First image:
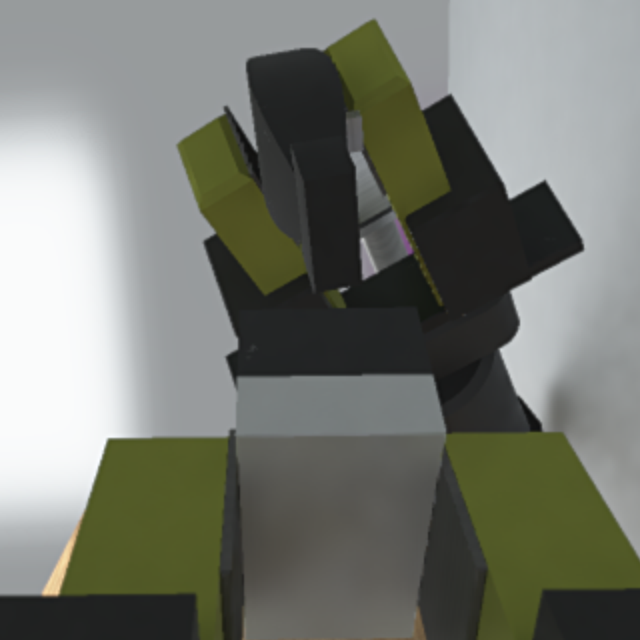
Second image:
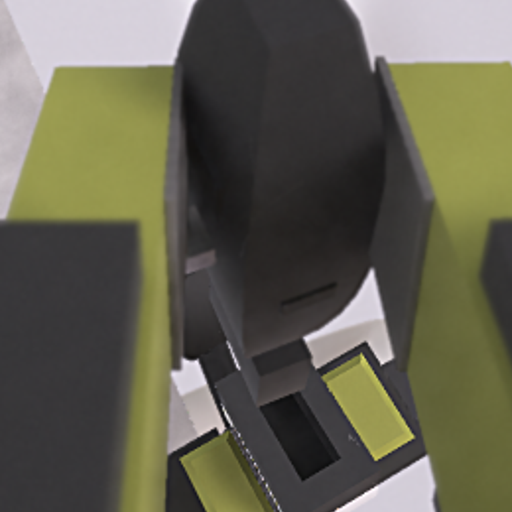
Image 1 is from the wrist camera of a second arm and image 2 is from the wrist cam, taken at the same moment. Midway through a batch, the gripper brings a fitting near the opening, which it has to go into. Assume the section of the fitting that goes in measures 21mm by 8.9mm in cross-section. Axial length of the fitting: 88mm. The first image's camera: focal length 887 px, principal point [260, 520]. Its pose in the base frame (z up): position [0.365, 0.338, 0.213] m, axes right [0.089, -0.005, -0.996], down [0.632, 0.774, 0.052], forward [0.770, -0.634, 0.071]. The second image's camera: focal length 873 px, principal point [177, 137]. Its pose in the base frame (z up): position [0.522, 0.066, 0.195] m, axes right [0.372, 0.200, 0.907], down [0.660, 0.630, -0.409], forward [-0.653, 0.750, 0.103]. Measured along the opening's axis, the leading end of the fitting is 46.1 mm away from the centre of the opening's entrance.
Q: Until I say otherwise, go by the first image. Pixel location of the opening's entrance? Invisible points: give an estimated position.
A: [323, 418]

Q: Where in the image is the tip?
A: [334, 235]

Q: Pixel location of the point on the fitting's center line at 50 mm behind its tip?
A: [297, 134]

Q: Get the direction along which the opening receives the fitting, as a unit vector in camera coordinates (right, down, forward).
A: [0.00, 0.70, -0.72]

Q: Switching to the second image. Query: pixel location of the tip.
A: [255, 344]

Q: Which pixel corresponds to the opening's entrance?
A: [294, 424]

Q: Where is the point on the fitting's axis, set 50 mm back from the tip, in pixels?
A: [268, 197]

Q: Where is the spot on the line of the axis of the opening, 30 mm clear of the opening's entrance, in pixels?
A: [288, 378]

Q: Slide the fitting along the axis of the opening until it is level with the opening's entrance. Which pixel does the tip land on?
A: [270, 421]

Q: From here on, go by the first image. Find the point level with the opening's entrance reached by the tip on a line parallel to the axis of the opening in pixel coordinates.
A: [355, 400]

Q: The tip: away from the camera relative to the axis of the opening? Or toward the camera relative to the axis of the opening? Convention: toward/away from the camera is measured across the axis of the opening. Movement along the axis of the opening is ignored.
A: Toward

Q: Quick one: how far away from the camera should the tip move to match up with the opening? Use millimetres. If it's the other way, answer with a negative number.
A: 2.5

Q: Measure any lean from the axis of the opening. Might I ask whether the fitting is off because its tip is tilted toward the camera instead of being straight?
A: Yes

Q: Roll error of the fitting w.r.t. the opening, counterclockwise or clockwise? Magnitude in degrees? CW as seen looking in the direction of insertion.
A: Clockwise, 6.7°

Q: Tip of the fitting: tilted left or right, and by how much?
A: Right by 5.7°

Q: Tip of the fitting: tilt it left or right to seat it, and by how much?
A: Left by 5.7°

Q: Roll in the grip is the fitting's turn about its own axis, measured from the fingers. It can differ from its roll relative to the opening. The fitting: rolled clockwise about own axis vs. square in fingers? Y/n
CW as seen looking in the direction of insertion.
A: No
